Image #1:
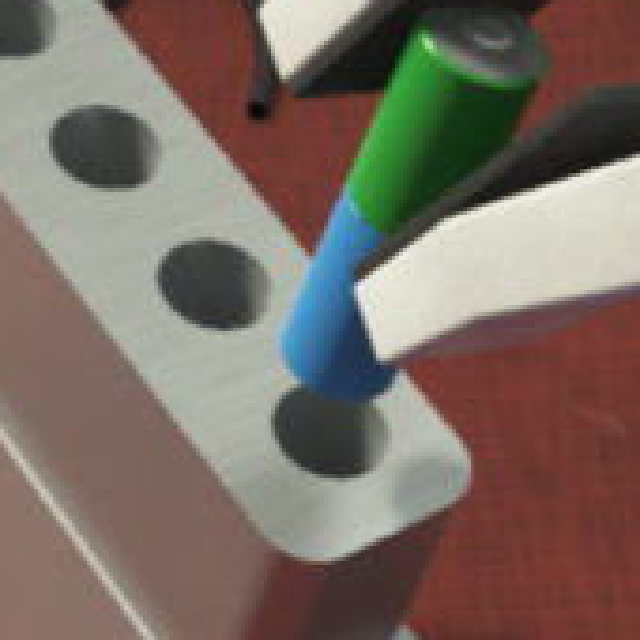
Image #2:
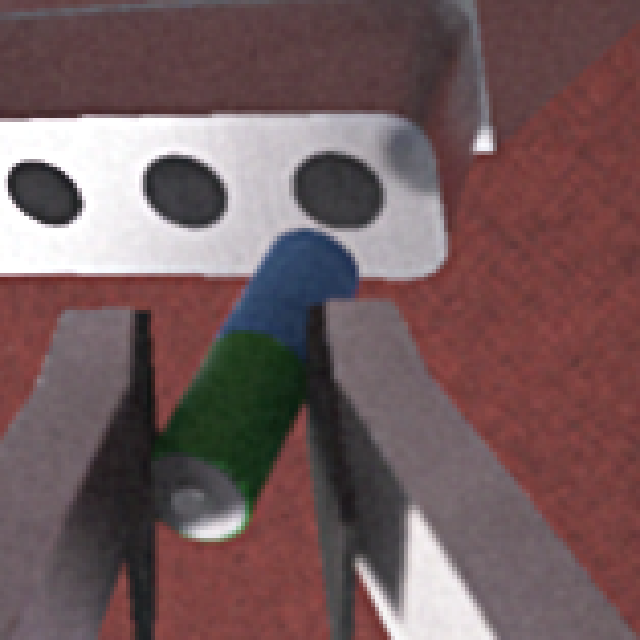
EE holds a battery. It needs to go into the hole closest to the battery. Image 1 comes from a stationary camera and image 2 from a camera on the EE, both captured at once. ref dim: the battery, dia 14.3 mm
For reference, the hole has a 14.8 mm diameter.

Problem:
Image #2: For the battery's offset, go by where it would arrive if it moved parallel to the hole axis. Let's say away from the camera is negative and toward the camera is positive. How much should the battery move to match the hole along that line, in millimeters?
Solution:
+3 mm
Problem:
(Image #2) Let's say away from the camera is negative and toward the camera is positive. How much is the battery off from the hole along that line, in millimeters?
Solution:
-3 mm
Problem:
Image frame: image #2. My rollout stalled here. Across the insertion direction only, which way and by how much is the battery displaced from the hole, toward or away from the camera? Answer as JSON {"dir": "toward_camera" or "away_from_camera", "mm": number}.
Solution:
{"dir": "away_from_camera", "mm": 3}
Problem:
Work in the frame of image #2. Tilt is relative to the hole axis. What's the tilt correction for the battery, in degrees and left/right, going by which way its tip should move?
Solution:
4° left
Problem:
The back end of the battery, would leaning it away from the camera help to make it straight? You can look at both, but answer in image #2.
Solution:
Yes
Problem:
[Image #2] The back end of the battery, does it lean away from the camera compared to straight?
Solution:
No
